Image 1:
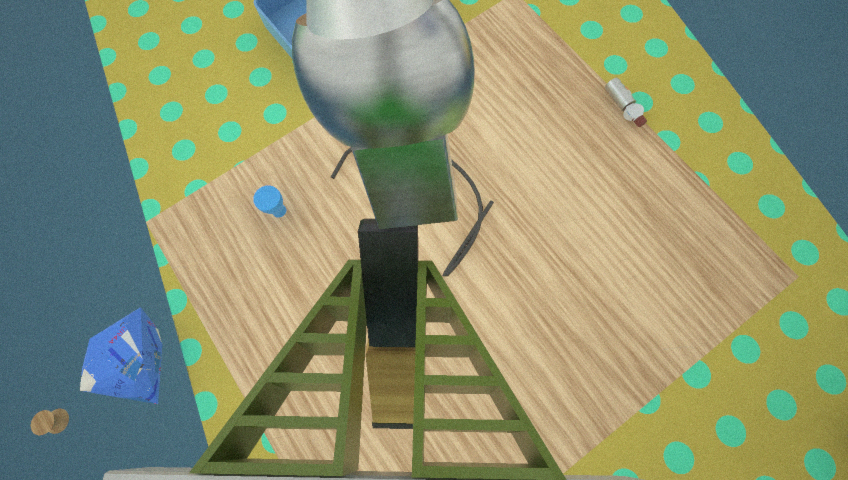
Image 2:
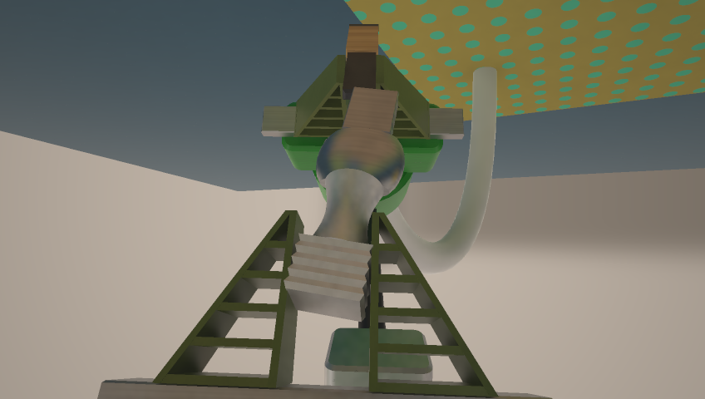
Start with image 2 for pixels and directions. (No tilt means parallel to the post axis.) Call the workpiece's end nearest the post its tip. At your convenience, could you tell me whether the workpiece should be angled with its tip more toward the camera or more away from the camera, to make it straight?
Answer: Away
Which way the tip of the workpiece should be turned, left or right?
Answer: It should be turned to the left.
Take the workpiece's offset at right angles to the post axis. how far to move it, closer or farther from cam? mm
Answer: farther, 1 mm
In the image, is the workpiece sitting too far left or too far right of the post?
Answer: Right
